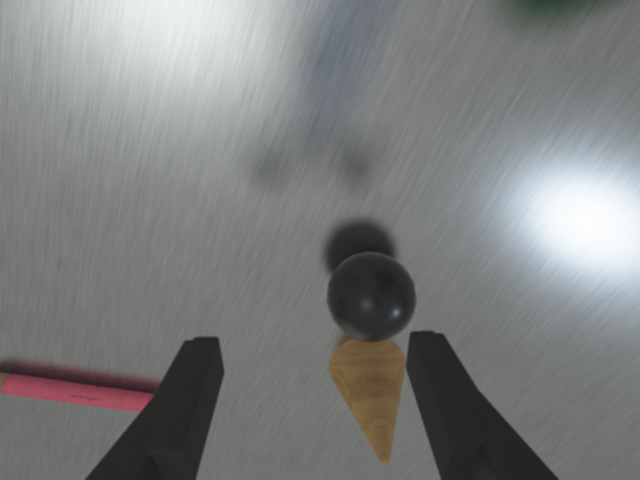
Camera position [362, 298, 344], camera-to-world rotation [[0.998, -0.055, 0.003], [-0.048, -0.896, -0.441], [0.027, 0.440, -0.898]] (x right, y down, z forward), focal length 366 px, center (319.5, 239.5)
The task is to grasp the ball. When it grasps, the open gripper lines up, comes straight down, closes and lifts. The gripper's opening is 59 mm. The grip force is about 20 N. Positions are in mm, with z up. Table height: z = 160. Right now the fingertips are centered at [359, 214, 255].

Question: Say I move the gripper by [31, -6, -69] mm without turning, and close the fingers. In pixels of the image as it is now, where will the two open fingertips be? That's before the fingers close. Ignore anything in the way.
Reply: [317, 259] and [435, 257]

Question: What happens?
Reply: It slips out as the fingers close.

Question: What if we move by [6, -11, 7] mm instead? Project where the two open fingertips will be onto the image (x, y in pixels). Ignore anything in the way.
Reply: [241, 398] and [428, 392]

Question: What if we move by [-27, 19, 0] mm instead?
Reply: [121, 311] and [321, 306]

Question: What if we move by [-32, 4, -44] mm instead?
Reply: [167, 277] and [307, 273]
